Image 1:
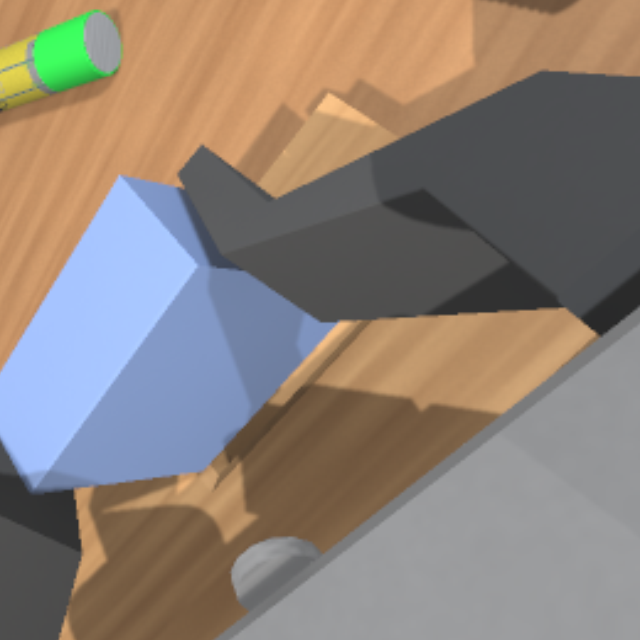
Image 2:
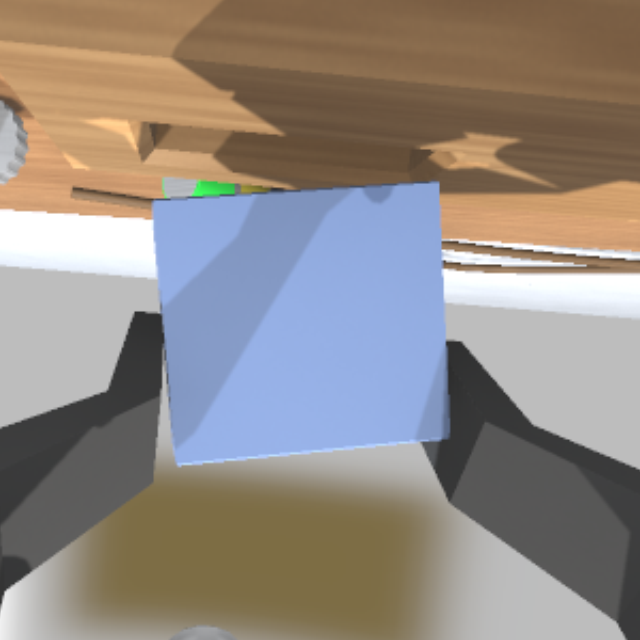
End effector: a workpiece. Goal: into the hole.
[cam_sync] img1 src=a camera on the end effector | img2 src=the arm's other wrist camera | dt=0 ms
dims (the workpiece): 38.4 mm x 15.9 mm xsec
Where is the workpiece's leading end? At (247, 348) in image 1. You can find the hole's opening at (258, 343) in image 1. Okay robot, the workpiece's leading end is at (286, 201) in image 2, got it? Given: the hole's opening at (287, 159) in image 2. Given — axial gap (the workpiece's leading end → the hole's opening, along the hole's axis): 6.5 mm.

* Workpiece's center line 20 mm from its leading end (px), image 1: (156, 347)
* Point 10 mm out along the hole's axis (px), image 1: (225, 334)
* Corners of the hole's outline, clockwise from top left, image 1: (307, 206), (395, 275), (212, 474), (148, 398)
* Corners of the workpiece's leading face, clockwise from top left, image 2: (152, 198), (438, 179), (395, 203), (152, 220)
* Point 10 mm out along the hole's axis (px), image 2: (281, 228)
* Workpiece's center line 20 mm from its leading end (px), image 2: (295, 340)
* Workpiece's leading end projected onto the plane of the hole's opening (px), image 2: (290, 154)
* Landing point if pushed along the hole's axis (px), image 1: (268, 354)
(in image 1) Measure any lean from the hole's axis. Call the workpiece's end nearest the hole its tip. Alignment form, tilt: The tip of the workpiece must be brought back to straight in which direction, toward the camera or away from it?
The tip must be brought back 4° away from the camera.
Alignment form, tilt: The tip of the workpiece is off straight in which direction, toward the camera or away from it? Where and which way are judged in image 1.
The tip is off straight by 4° toward the camera.
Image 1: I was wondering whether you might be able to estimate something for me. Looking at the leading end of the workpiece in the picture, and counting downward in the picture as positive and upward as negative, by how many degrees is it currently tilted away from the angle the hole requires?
-9°
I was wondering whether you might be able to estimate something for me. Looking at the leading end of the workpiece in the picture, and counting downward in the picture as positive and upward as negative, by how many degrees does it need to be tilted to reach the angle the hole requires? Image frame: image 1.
+9°
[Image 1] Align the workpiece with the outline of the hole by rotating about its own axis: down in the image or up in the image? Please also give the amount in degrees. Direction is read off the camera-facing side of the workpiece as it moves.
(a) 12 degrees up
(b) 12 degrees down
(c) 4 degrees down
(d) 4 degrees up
d
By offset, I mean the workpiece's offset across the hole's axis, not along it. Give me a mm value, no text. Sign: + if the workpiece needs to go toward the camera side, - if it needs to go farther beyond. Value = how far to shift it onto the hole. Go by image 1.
-2.2
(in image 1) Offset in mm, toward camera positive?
2.2 mm
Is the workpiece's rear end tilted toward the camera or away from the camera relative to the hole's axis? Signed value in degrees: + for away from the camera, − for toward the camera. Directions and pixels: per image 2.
1
